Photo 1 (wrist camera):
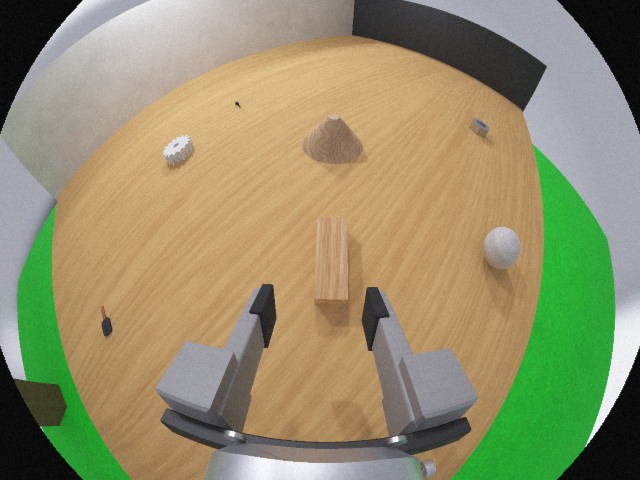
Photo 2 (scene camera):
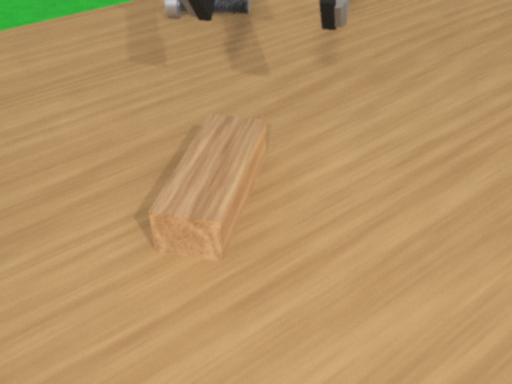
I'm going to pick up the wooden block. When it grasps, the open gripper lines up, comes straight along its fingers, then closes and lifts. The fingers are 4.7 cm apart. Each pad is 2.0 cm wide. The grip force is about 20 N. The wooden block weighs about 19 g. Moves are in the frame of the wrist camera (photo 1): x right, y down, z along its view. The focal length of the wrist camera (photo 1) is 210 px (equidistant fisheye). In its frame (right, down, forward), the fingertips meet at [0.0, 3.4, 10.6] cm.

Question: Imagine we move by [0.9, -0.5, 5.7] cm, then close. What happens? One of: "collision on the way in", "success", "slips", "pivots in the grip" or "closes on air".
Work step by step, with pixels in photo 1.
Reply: Open fingertips: [300, 275] and [360, 276]
Their height above the table: 1.2 cm
Way in: clear.
The fingers overlap it by 1.9 cm from their tips.
Width at the pads: 2.4 cm
Once gripped, the pads press on it head-on.
Weight: about 19 g
Center of mass: [331, 259]
The pads can hold that.
Answer: success
